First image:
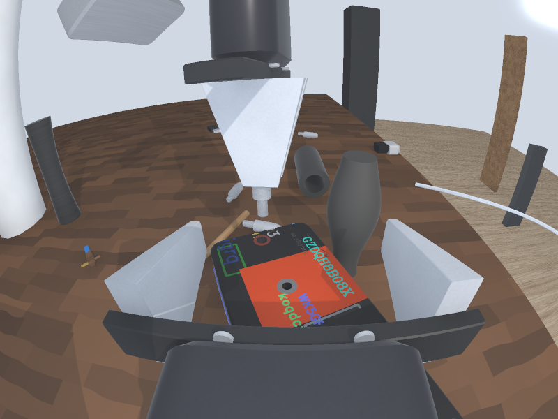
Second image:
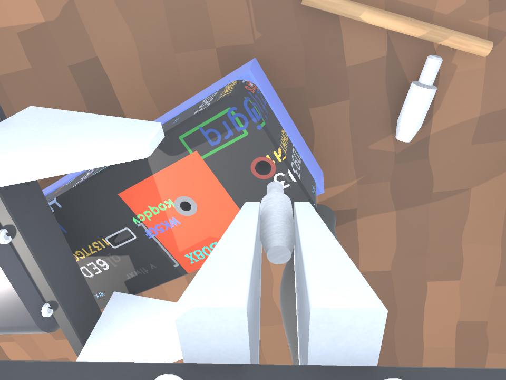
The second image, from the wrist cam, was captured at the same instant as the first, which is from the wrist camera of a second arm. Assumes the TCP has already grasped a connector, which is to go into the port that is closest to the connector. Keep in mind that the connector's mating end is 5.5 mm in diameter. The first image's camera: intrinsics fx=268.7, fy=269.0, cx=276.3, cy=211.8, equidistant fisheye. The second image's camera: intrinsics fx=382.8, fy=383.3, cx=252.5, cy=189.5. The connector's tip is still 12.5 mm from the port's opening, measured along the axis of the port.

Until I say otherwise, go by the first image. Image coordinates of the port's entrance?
(261, 240)
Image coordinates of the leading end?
(263, 215)
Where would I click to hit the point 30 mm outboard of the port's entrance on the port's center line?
(258, 191)
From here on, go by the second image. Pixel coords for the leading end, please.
(274, 187)
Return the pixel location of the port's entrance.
(263, 168)
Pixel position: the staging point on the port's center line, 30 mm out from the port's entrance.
(252, 216)
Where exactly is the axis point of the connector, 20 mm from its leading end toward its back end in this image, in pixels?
(277, 222)
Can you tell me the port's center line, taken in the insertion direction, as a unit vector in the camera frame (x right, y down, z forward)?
[0.12, -0.52, 0.84]
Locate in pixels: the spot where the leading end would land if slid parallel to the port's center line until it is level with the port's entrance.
(277, 169)
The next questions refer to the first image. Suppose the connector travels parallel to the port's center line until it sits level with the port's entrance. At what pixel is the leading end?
(264, 234)
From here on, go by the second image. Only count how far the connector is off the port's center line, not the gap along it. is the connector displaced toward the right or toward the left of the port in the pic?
toward the right
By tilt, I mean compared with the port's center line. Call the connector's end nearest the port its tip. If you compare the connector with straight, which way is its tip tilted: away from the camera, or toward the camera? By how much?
Away from the camera, 2 degrees
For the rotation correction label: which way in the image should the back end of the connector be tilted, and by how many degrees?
Left, 6°
